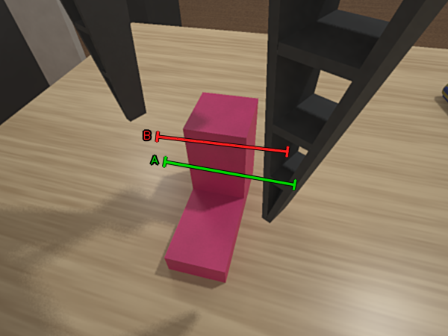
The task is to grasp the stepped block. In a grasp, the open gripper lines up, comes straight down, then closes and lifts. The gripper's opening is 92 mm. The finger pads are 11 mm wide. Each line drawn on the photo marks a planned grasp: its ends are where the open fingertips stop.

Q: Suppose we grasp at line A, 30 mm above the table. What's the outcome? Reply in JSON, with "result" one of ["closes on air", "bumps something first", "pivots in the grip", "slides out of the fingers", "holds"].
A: {"result": "holds"}
